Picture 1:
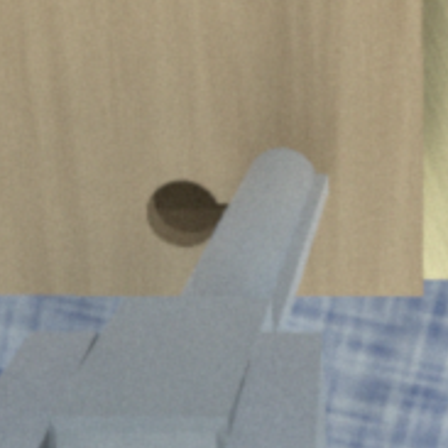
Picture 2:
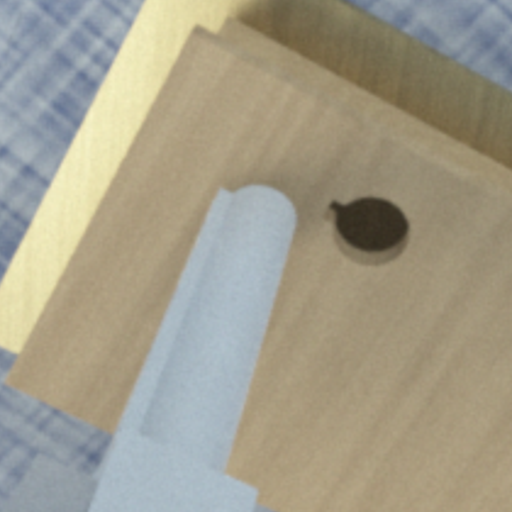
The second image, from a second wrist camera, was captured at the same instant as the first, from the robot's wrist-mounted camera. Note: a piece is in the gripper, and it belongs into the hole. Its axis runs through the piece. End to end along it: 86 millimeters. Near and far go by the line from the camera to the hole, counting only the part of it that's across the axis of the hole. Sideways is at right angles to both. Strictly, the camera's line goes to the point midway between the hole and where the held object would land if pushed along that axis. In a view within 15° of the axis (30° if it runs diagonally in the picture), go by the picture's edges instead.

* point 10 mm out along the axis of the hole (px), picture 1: [169, 244]
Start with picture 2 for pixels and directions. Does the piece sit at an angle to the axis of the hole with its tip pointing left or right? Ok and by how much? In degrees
right, 2 degrees
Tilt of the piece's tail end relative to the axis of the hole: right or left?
left
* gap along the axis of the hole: 0.9 mm
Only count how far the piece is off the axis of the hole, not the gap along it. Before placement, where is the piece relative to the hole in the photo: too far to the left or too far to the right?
It's too far to the left.
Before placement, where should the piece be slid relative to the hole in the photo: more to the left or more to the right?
It should be slid more to the right.
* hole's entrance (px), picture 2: [371, 231]
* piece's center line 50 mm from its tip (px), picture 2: [183, 438]
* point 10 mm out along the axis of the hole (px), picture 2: [368, 261]
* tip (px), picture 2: [259, 216]
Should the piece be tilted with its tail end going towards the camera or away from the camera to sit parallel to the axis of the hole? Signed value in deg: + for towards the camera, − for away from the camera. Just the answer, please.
+7
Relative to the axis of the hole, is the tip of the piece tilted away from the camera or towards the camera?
towards
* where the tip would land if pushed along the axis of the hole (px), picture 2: [260, 214]
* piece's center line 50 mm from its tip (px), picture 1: [219, 323]
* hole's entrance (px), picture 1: [183, 213]
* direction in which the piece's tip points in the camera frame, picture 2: [0.08, -0.44, 0.89]
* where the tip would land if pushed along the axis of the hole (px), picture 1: [282, 179]
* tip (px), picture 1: [281, 182]
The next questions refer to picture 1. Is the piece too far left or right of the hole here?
right
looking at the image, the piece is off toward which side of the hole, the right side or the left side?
the right side
